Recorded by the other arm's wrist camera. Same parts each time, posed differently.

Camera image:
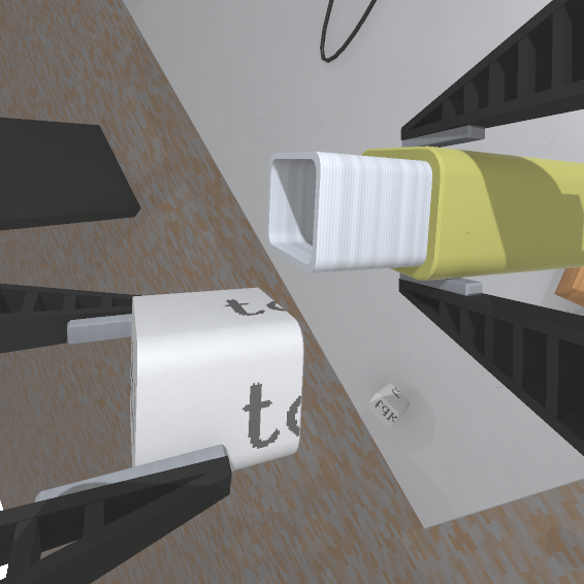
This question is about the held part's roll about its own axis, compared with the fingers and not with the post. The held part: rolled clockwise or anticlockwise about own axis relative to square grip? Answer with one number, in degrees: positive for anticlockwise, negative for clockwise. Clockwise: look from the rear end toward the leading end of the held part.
+17
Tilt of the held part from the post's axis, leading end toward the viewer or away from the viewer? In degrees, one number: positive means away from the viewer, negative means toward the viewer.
+1

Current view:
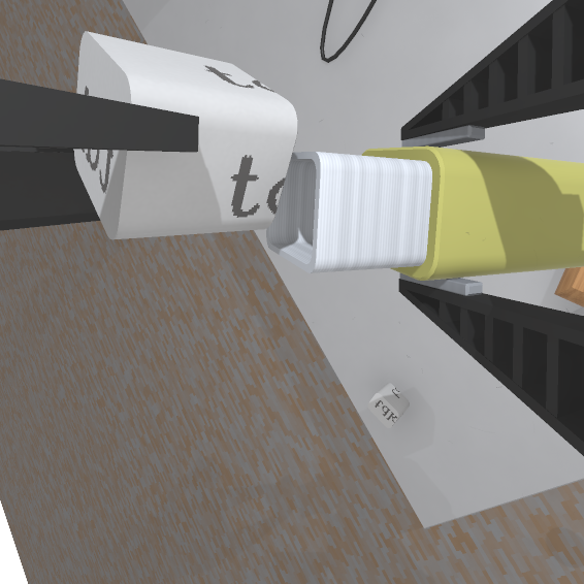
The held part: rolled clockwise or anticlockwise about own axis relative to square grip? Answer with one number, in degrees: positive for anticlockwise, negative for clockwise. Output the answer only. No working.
-24
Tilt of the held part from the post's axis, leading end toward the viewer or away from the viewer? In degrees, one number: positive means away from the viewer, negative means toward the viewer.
+14

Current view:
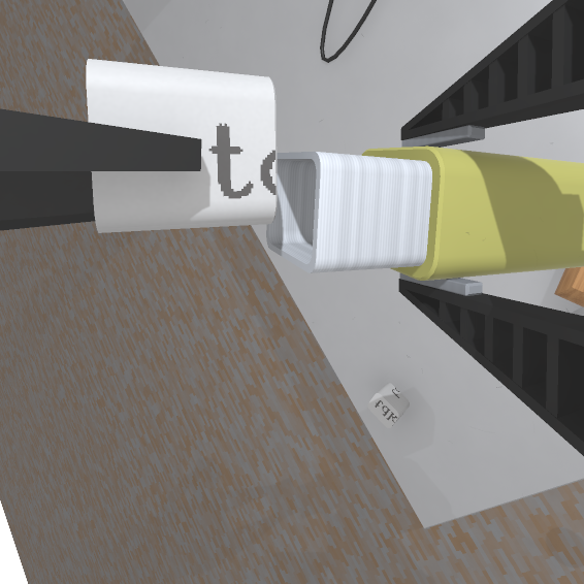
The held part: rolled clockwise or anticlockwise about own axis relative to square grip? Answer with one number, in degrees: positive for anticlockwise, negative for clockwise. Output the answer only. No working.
0
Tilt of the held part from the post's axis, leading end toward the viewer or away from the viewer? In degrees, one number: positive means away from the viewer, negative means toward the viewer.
-3

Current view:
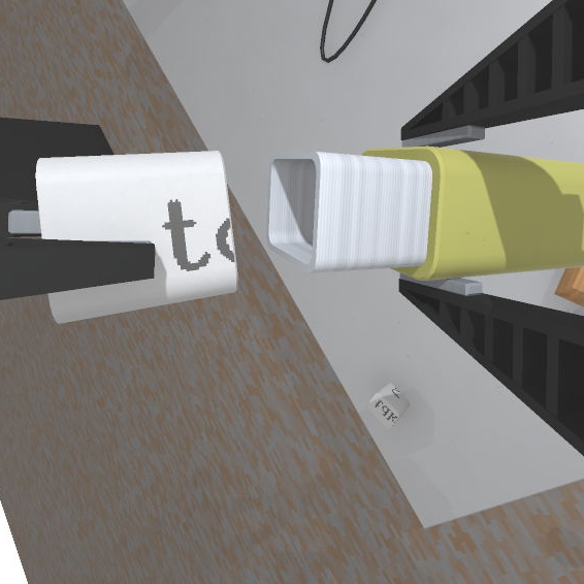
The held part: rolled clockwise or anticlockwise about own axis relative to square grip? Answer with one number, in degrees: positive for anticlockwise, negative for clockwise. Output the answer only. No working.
+11
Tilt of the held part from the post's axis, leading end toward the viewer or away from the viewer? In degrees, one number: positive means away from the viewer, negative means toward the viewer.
-4

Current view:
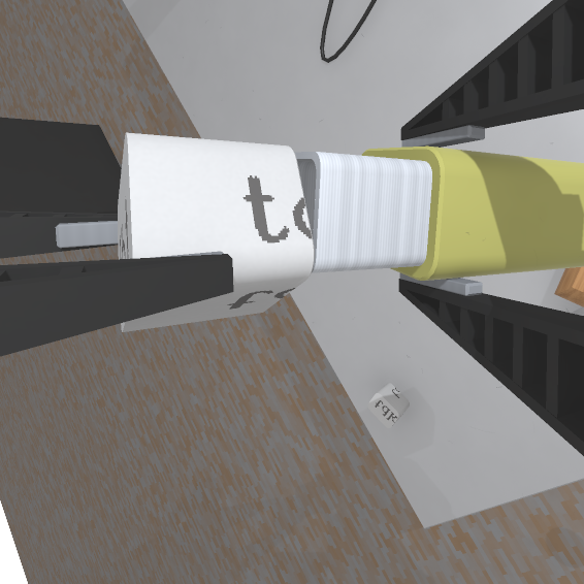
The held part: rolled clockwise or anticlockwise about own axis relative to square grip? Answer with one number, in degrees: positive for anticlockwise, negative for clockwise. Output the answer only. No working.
+30
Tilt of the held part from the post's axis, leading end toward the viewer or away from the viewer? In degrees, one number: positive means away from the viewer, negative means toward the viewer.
+3

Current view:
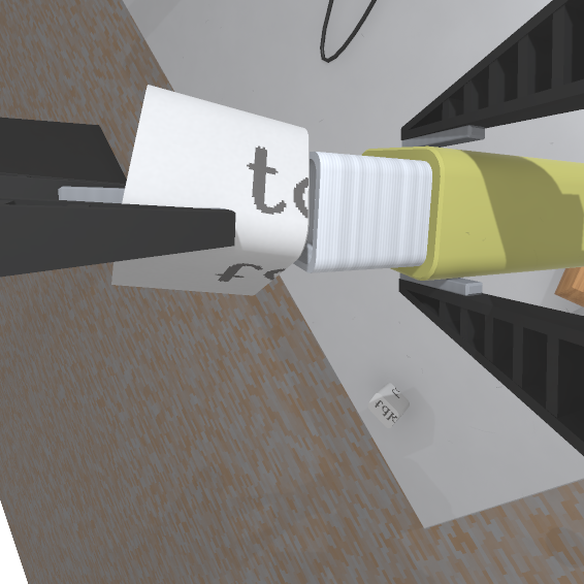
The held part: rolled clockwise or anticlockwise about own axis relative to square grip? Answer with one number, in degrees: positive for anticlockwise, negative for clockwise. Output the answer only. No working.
+29
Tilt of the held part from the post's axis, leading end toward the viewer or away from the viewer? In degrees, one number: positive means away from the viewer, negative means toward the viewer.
-2

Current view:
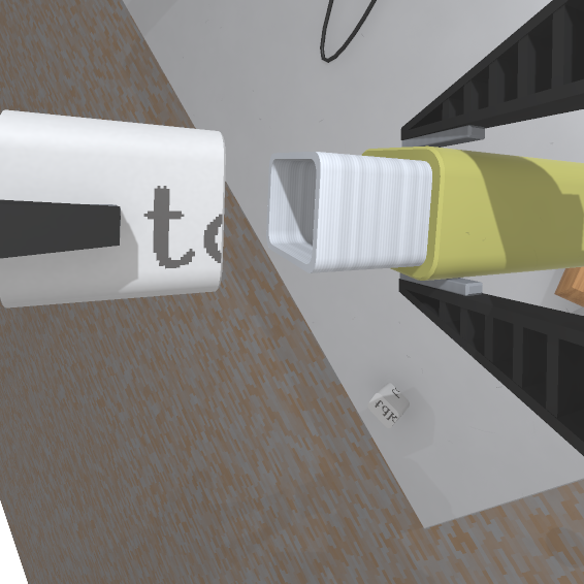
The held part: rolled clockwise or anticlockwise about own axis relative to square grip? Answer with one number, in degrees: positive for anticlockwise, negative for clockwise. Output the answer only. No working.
0
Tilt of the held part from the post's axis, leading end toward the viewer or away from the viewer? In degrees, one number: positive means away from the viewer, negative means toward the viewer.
0

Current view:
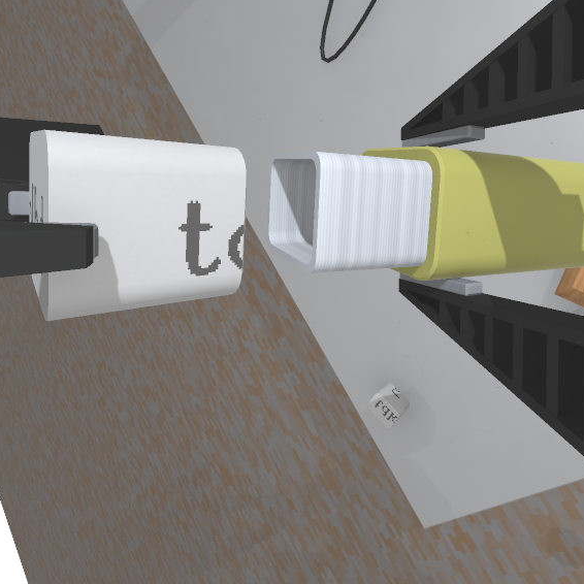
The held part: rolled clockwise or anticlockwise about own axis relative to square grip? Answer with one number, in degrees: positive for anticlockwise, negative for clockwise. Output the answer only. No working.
0
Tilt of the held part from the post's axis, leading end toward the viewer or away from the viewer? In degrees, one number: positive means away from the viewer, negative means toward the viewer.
+12
